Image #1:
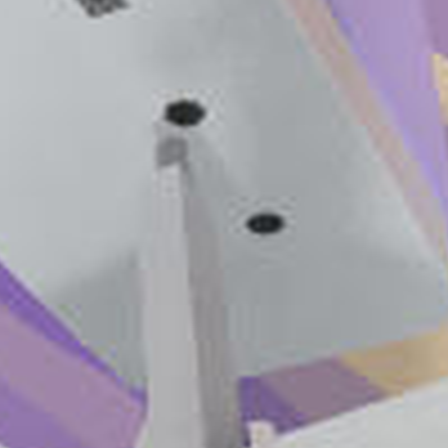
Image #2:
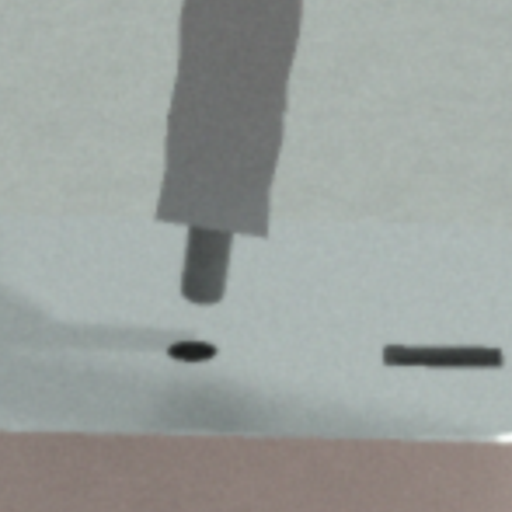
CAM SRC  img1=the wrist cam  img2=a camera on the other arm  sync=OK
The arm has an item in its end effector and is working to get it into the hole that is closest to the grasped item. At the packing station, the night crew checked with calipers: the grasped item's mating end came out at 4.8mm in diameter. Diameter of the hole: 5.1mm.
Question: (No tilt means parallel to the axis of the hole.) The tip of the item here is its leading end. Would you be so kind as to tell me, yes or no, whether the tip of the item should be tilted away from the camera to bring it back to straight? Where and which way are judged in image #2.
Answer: No
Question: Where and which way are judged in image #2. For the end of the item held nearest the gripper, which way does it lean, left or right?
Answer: right
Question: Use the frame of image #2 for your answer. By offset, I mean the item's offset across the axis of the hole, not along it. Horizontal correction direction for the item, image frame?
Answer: left
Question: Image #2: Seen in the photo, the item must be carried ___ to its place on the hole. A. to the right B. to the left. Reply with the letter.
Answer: B
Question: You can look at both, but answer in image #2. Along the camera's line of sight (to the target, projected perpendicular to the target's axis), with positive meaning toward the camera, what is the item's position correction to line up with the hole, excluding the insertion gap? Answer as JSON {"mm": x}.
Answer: {"mm": 1.1}
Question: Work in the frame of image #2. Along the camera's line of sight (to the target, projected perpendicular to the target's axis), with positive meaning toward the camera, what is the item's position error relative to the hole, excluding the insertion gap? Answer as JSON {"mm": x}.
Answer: {"mm": -1.1}
